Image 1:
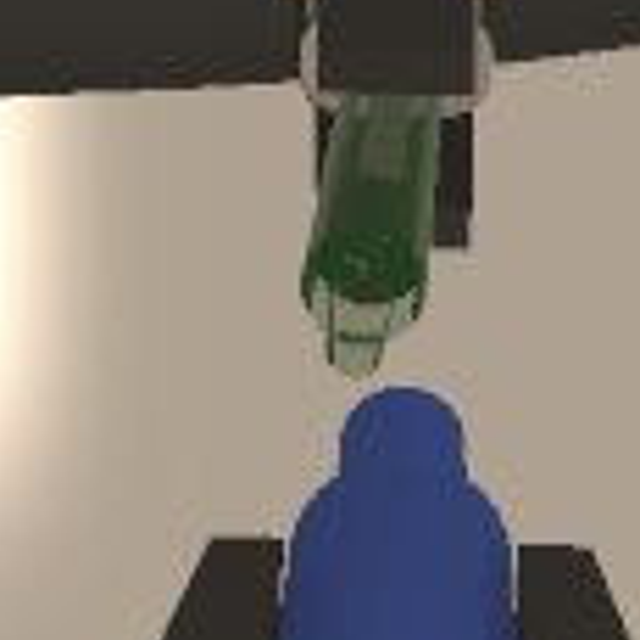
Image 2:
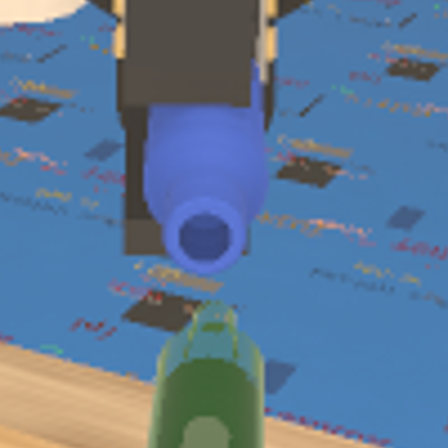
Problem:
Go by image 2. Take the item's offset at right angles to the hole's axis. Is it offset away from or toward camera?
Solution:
Away

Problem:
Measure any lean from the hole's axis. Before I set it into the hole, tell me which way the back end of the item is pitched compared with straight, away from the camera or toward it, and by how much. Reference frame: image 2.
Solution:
Toward the camera by 2°

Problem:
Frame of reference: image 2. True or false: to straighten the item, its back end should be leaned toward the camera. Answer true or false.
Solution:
false

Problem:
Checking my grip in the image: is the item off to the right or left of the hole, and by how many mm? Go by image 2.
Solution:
Right, 0.9 mm

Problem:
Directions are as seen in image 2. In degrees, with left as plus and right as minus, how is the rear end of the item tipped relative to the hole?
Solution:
+2°

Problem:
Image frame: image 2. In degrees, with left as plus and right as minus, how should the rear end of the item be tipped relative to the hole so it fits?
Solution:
-2°
